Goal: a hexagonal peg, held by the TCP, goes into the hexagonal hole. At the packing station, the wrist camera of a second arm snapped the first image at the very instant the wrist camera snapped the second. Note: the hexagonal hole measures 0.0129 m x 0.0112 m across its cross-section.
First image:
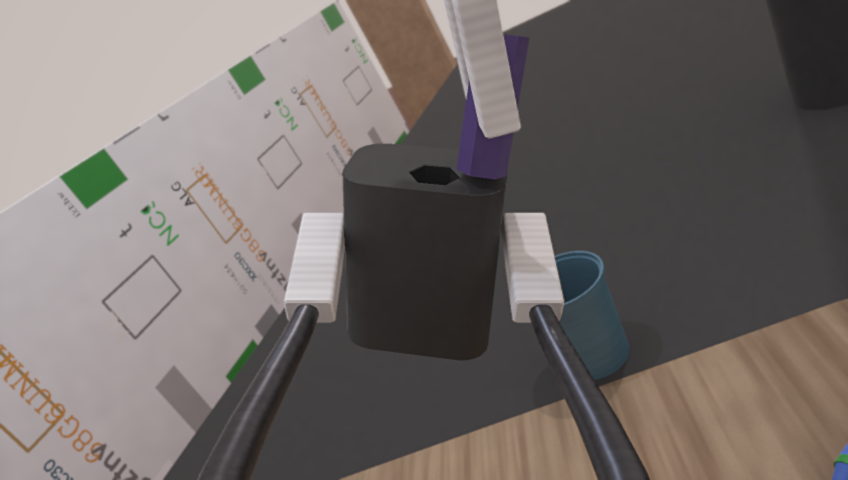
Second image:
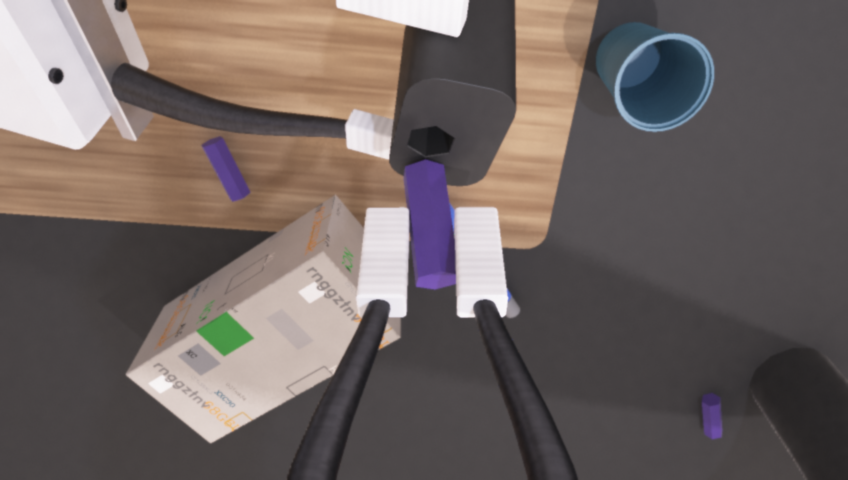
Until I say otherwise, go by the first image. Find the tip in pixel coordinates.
x=481, y=172
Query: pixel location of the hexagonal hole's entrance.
x=434, y=174
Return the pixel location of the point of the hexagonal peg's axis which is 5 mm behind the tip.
x=484, y=152
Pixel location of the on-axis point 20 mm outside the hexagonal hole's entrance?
x=438, y=95
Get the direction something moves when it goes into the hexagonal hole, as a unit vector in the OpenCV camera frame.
[-0.04, 0.87, 0.50]
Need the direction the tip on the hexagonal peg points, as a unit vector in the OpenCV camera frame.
[-0.12, 0.94, 0.32]
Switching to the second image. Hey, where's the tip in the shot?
x=423, y=171
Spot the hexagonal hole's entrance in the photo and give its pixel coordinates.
x=430, y=142
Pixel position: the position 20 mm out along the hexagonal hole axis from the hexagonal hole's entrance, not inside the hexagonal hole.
x=425, y=205
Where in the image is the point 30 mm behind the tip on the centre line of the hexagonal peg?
x=436, y=271
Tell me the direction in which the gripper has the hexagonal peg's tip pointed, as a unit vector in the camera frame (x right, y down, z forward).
[-0.11, -0.90, 0.42]
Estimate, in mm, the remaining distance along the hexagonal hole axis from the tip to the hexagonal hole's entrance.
1.4 mm
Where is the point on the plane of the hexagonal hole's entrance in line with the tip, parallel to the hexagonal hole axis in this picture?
x=423, y=167
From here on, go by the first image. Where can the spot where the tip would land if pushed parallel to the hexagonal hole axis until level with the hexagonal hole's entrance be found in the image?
x=480, y=177
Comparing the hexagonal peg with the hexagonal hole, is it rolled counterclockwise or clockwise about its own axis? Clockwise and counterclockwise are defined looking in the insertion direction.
Counterclockwise
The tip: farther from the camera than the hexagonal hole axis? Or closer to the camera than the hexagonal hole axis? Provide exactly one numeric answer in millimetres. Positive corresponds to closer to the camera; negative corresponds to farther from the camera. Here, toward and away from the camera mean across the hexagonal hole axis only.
0.4
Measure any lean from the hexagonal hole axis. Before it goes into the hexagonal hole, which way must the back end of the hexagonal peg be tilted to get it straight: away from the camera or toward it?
The back end must be tilted 11° toward the camera.
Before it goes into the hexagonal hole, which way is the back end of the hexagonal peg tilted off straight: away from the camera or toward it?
The back end is tilted 11° away from the camera.
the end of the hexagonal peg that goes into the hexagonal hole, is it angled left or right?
left
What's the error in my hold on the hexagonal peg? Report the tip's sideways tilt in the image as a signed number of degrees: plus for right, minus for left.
-4°
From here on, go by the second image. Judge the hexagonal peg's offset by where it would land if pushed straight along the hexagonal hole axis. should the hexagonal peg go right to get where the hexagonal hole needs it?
yes
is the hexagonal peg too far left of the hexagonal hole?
yes
